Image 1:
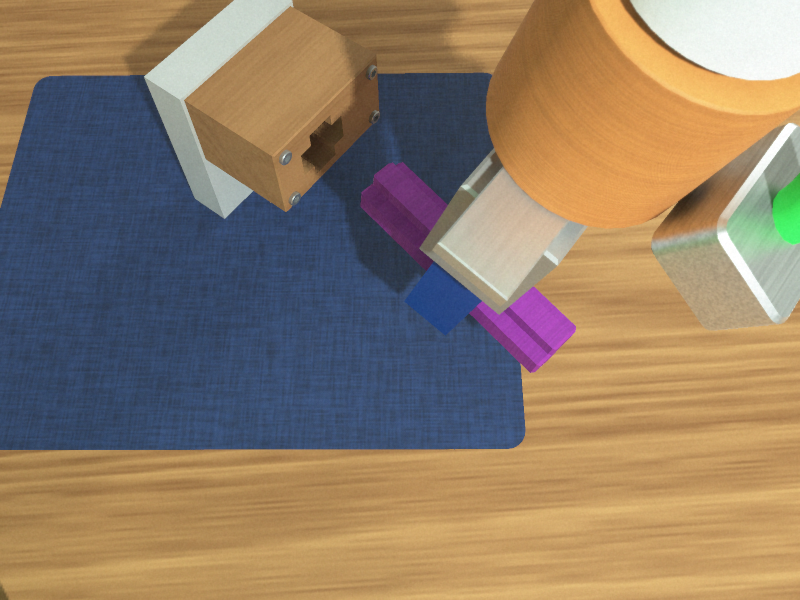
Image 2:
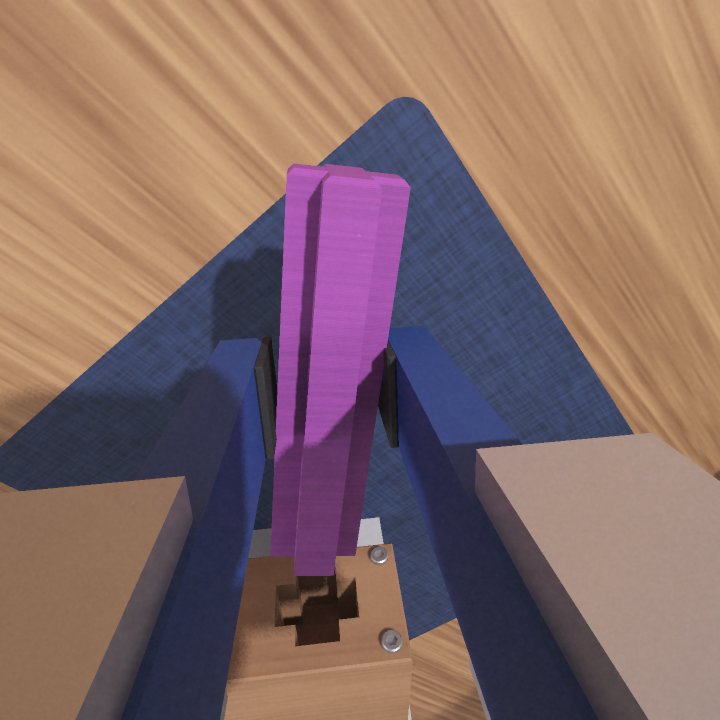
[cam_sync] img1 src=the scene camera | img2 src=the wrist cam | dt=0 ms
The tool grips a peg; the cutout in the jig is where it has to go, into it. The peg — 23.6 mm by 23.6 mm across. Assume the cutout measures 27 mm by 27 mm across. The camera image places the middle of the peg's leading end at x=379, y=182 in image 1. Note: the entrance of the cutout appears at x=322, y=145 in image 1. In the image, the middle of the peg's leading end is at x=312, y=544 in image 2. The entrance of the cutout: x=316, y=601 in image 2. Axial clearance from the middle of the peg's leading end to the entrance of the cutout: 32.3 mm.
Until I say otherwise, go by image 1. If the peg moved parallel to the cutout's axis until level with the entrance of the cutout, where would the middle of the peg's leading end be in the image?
x=320, y=146
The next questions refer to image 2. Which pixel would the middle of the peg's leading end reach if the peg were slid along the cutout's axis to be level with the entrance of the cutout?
x=320, y=603
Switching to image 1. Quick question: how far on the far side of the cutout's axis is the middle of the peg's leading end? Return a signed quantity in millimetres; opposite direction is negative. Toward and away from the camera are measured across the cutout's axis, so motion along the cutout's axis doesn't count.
-1.4
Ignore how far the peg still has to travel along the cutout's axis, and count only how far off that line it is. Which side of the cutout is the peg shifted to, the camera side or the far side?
The camera side, 1.4 mm.
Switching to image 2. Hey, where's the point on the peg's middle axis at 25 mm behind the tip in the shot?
x=319, y=476
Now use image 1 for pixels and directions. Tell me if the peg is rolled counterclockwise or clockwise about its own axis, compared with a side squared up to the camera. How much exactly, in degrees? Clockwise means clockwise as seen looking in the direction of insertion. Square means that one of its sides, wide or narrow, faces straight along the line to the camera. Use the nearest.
25° clockwise
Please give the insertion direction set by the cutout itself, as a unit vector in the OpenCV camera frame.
[-0.80, -0.53, 0.29]
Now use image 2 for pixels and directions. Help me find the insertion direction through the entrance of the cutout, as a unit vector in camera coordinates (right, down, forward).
[0.02, 0.81, 0.58]
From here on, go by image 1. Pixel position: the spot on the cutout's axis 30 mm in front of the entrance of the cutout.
x=377, y=179
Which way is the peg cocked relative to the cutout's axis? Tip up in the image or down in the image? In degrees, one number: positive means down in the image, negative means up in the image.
-12
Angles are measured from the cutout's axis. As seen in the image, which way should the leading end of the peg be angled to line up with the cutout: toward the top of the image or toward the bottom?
bottom
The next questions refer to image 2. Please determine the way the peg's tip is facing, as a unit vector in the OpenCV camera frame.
[-0.11, 0.89, 0.44]
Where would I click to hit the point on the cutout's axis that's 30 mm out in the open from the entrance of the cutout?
x=308, y=546
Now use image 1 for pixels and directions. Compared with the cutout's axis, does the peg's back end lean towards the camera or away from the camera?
away
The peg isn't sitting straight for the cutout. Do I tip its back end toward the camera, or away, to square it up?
Toward
